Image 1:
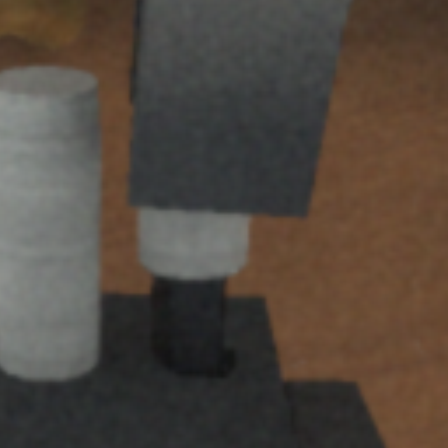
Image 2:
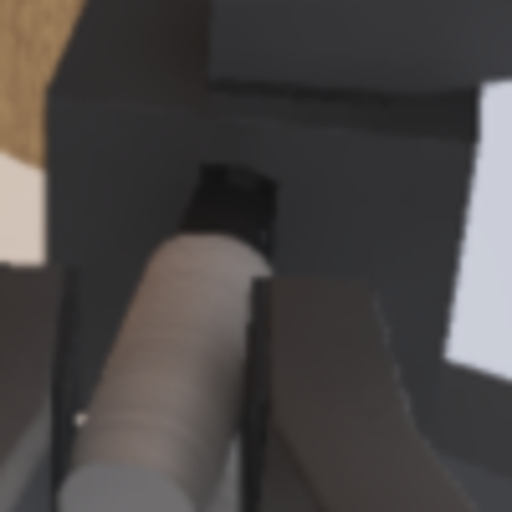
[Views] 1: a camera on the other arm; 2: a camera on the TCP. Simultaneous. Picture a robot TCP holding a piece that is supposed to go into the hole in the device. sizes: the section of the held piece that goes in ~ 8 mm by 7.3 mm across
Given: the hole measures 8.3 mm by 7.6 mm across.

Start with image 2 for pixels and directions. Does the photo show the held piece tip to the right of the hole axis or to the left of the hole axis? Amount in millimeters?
0.3 mm right
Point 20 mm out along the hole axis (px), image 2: [208, 321]
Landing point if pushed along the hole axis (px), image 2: [237, 217]
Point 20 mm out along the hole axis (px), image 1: [209, 200]
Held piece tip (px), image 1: [187, 359]
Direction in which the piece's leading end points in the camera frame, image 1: [-0.01, 0.90, 0.44]
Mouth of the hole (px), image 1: [201, 361]
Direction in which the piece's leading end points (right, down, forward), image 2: [0.22, -0.59, 0.78]
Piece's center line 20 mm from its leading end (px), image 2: [193, 336]
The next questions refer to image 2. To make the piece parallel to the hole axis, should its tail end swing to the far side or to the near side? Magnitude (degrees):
1° to the near side
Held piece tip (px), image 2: [237, 219]
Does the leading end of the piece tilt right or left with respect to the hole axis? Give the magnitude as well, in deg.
4° right
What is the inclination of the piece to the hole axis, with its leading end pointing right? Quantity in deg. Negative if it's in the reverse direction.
4
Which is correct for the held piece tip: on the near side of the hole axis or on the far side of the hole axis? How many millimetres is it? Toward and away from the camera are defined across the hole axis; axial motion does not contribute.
1.6 mm to the far side
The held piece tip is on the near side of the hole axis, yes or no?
No
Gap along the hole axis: 0.4 mm
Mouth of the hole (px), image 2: [237, 203]
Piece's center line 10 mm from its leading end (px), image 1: [191, 279]
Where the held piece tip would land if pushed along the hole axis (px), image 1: [187, 362]
